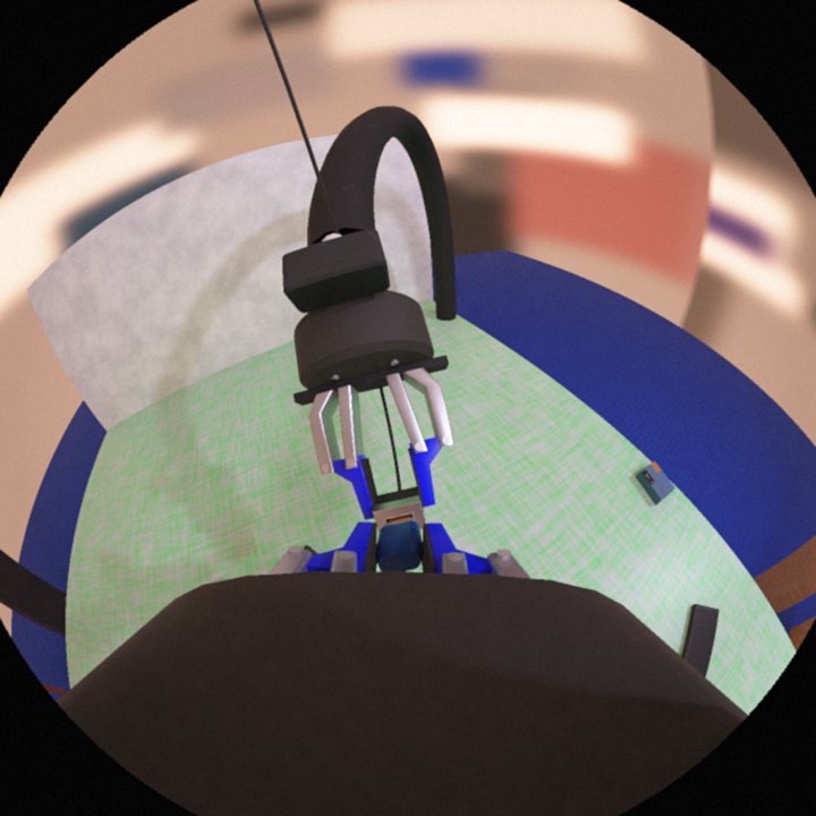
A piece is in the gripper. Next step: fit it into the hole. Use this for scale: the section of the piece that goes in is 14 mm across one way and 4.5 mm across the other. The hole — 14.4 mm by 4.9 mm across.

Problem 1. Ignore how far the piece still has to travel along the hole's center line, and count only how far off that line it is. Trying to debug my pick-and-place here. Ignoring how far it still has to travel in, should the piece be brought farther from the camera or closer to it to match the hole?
Farther
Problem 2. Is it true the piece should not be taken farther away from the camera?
No
